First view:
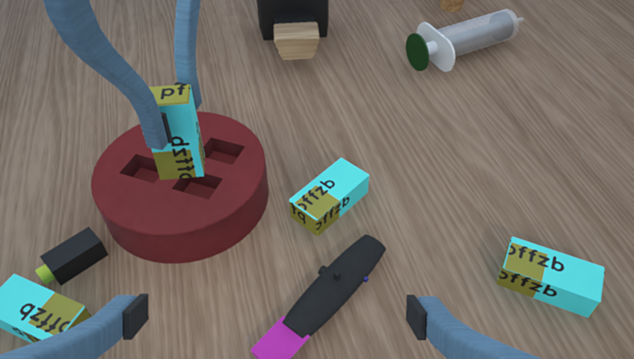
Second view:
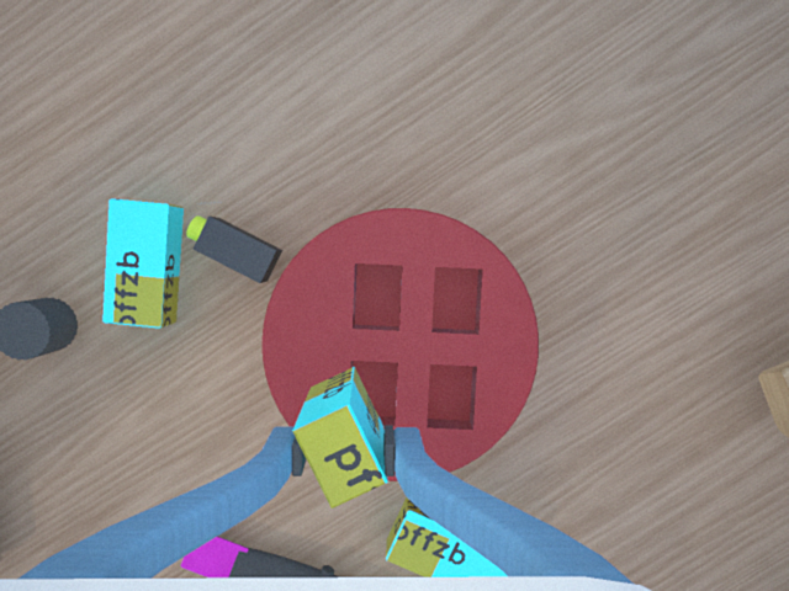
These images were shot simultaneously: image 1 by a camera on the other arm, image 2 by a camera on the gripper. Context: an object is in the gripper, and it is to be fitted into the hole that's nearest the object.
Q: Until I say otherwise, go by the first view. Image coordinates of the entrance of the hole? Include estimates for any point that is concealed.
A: (197, 183)

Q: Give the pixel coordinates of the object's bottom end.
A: (183, 168)

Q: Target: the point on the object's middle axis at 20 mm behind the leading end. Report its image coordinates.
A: (175, 136)

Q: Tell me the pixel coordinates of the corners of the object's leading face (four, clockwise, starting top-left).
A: (164, 161), (203, 158), (202, 176), (162, 179)

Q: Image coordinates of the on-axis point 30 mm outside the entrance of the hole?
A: (186, 140)

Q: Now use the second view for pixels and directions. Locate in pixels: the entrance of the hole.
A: (373, 393)

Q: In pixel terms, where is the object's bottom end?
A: (347, 406)

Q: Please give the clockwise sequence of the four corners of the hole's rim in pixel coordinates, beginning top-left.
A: (351, 360), (398, 362), (395, 426), (348, 424)

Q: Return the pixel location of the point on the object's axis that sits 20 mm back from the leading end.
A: (344, 426)

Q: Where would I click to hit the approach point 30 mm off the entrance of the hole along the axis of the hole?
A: (368, 420)

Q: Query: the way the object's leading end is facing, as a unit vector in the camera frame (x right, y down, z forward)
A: [-0.03, -0.09, 1.00]

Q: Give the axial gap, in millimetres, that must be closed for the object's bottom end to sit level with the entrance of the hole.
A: 17.5 mm

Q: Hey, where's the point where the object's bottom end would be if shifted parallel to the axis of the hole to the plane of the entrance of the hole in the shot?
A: (352, 391)

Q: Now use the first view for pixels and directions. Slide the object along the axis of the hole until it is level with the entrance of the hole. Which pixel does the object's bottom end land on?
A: (190, 193)

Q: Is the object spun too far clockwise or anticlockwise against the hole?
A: anticlockwise

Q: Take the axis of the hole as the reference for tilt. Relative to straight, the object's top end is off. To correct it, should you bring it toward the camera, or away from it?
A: toward

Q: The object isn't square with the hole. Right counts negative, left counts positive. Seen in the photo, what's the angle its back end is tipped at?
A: -1.5°

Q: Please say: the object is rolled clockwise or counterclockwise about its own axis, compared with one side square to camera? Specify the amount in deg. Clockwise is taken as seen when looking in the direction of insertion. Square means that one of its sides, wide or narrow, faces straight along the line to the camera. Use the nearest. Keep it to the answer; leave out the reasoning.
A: 12.2 degrees clockwise

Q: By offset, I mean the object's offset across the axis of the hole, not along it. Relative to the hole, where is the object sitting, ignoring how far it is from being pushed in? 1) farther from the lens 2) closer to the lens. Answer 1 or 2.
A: 2

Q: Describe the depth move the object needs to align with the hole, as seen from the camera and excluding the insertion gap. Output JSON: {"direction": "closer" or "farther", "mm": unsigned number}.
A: {"direction": "farther", "mm": 5.1}

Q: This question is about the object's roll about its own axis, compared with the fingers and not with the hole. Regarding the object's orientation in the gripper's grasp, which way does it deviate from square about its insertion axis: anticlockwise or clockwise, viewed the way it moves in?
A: Anticlockwise

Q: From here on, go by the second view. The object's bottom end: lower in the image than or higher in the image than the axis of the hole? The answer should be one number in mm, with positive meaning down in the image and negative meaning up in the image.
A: -0.6
